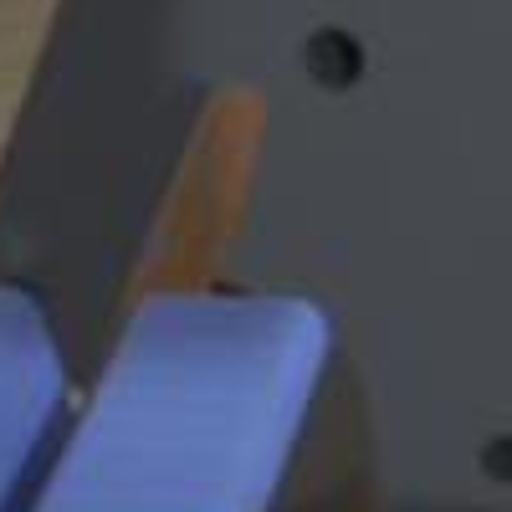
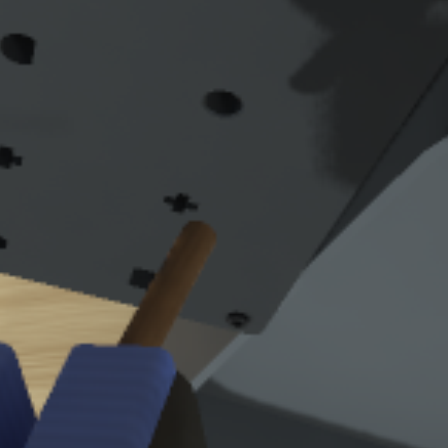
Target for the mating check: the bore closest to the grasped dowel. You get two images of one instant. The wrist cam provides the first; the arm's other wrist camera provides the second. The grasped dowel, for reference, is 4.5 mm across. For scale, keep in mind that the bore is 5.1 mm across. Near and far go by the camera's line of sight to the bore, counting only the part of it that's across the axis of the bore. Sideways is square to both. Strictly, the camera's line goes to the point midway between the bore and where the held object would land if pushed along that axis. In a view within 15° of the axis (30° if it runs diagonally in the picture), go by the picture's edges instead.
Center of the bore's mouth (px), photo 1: (332, 60)
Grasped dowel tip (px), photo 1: (238, 109)
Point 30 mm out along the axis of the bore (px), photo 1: (204, 131)
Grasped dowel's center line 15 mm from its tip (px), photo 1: (194, 221)
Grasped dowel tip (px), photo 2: (200, 233)
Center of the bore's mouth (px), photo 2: (222, 104)
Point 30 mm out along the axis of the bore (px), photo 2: (182, 297)
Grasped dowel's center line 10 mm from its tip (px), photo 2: (171, 285)
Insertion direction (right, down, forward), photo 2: [0.07, -0.89, 0.44]
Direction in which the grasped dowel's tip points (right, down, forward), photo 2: [0.19, -0.69, 0.70]
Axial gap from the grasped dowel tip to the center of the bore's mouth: 21.1 mm
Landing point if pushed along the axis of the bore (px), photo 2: (228, 103)
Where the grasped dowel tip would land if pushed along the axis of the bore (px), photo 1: (323, 62)

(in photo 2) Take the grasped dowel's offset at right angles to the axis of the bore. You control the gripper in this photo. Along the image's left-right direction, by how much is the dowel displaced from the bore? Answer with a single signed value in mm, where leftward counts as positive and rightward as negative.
-0.7 mm

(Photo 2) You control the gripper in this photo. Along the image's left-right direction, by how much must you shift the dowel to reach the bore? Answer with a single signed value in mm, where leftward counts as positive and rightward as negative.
+0.7 mm

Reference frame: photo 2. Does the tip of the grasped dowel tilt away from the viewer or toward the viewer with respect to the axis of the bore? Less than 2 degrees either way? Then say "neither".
Away

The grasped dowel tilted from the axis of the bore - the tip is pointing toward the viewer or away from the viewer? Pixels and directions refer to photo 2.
Away
